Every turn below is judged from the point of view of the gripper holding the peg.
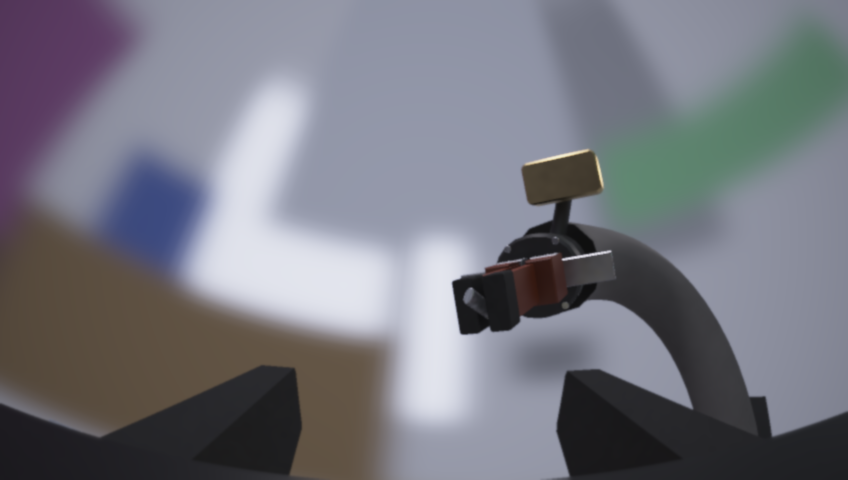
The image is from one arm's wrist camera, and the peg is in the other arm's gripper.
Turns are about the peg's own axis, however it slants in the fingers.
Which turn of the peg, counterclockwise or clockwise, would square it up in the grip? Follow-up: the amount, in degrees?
Clockwise, 20°
